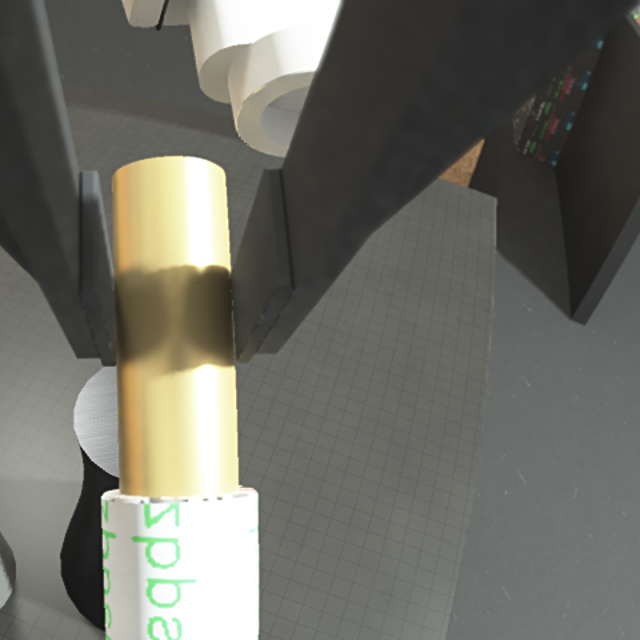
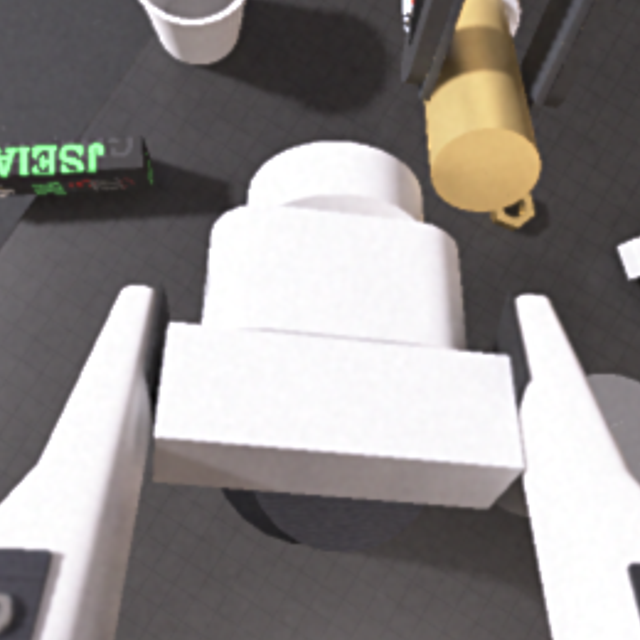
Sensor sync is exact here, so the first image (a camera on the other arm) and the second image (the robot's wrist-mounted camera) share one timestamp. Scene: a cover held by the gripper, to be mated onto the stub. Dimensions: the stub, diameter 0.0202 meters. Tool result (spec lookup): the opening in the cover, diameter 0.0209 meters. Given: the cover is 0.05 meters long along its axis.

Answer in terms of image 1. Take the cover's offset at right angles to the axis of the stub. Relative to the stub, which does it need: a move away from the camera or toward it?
toward
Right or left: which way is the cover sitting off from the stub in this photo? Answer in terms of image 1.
right
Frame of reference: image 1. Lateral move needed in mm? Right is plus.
-27.5 mm
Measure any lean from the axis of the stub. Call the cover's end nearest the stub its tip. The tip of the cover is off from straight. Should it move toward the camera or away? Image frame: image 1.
away
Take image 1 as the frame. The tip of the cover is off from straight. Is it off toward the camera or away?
toward
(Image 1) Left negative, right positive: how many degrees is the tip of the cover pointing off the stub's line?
4.3°
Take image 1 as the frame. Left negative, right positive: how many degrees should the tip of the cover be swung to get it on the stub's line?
-4.3°
